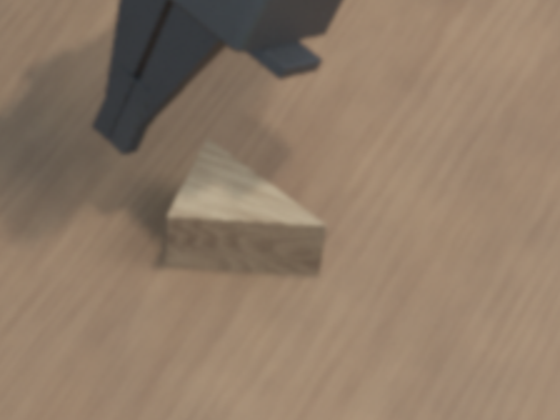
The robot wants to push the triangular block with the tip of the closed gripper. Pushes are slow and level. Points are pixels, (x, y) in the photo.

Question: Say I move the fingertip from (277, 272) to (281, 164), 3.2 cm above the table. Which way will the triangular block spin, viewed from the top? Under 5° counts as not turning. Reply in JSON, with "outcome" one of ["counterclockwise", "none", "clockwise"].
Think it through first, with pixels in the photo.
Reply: In the photo, it goes mostly up.
The center of mass is at (231, 218). Projected to the push's height, it's at (233, 200).
The push's line passes right of the center of mass.
Pushing up, right of the center of mass, turns it counterclockwise.
Answer: {"outcome": "counterclockwise"}
